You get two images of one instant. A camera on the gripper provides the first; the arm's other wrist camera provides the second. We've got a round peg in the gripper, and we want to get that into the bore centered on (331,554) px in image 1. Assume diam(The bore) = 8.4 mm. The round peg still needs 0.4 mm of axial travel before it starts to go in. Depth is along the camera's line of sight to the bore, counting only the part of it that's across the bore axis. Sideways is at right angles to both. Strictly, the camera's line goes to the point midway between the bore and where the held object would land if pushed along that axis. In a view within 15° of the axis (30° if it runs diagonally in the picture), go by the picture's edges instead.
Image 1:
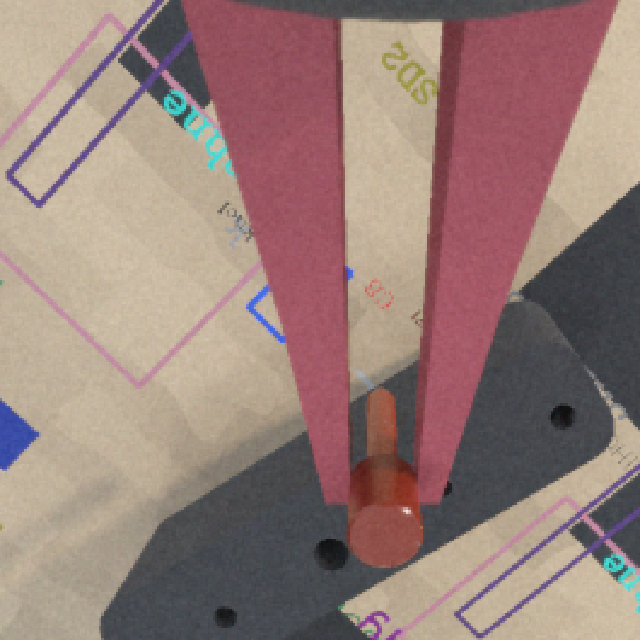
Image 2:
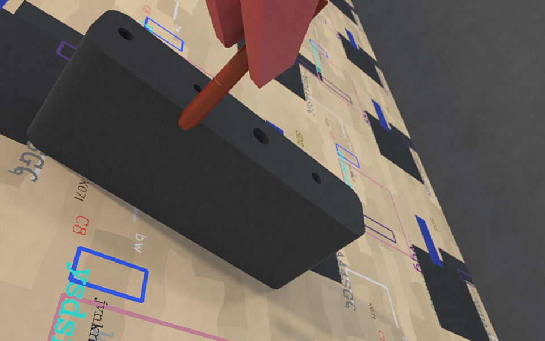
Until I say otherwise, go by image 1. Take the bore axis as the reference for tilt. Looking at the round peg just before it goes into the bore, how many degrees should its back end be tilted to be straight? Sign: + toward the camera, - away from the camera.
+8°
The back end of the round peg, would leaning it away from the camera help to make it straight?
No
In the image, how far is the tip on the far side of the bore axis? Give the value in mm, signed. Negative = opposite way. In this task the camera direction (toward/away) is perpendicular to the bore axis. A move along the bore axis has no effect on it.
-40.7
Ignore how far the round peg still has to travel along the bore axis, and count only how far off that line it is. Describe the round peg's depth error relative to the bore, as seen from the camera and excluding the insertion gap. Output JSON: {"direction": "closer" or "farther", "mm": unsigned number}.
{"direction": "closer", "mm": 40.7}
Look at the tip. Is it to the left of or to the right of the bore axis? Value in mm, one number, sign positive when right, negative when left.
5.5
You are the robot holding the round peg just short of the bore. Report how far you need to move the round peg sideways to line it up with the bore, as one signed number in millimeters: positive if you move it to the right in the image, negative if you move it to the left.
-5.5 mm
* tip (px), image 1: (380, 395)
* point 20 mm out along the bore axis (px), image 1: (324, 592)
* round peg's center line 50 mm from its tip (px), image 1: (383, 507)
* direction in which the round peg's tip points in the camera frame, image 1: [0.00, -0.46, 0.89]
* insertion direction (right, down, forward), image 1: [0.04, -0.33, 0.94]
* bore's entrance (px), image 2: (261, 136)
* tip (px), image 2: (183, 125)
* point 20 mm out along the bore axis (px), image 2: (294, 104)
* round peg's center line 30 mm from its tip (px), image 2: (242, 61)
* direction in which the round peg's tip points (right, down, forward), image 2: [-0.69, 0.62, 0.38]
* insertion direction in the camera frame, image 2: [-0.65, 0.56, 0.51]
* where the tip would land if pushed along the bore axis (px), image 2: (182, 126)
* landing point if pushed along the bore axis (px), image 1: (380, 395)
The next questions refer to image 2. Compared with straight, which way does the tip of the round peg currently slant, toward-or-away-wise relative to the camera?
Toward the camera
